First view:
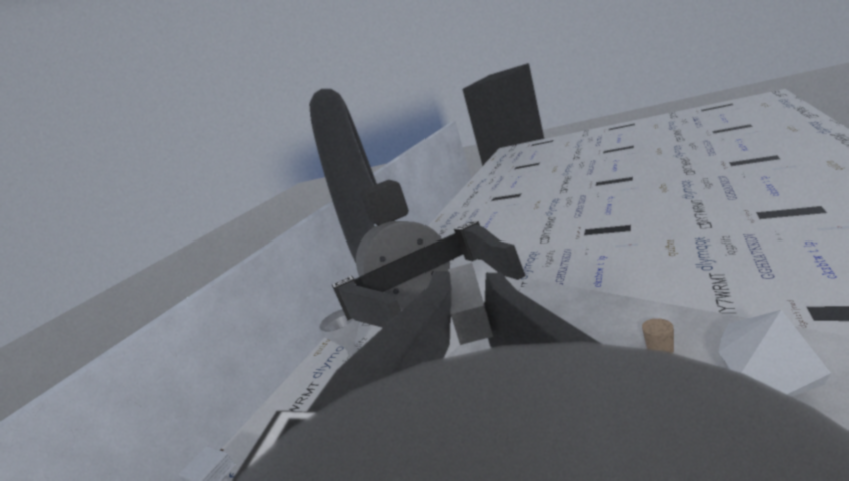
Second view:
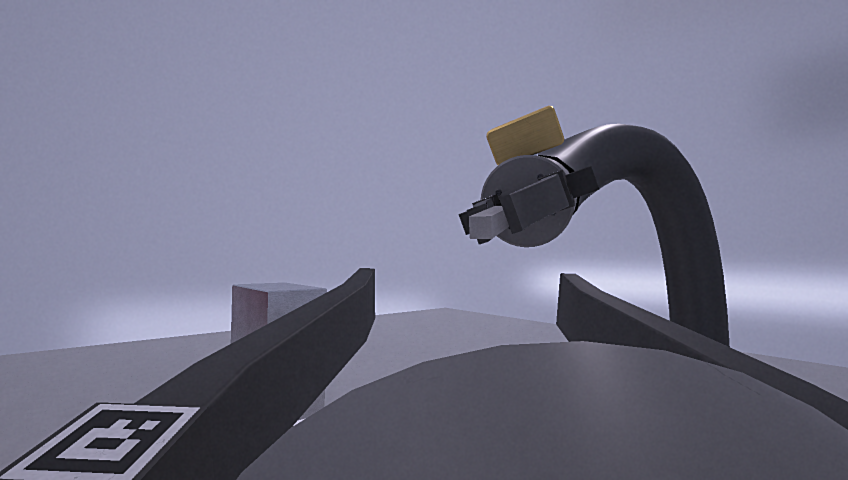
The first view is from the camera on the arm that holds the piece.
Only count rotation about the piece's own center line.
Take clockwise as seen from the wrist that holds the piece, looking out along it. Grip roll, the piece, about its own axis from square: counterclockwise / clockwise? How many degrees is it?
counterclockwise, 18°
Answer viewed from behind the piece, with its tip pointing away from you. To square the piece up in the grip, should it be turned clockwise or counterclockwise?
clockwise
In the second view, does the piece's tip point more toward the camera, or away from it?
toward
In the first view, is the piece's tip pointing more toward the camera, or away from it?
away
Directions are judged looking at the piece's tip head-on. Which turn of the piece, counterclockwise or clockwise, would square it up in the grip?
counterclockwise
